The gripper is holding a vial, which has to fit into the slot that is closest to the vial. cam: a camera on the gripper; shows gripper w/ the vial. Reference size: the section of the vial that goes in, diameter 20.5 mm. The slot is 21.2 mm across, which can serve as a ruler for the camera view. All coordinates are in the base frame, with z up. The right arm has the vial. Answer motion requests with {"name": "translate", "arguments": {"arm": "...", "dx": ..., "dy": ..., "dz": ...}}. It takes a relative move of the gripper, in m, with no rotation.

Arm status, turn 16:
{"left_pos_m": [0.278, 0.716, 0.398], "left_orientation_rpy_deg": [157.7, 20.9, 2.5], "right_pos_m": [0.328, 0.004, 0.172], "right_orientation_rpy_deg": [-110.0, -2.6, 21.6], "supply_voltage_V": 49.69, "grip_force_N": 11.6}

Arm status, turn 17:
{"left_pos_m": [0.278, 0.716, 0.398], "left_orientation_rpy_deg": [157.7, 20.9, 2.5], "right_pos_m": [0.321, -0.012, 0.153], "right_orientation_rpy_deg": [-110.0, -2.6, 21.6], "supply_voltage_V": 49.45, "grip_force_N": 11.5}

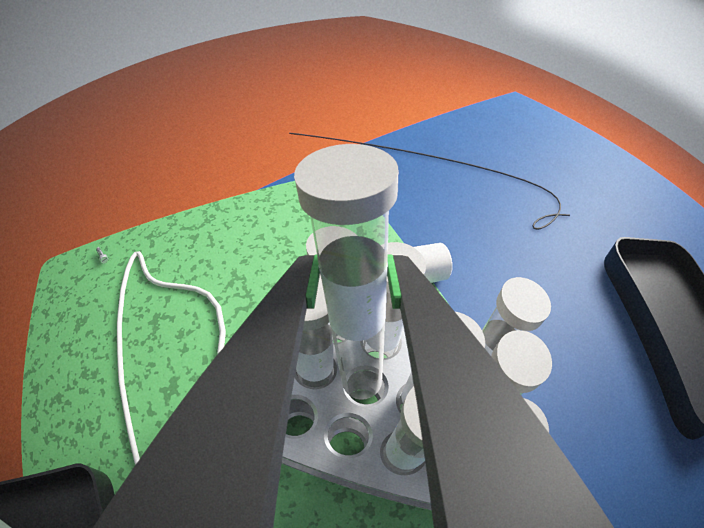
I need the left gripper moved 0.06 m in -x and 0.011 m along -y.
{"name": "translate", "arguments": {"arm": "left", "dx": -0.060, "dy": -0.011, "dz": 0.000}}
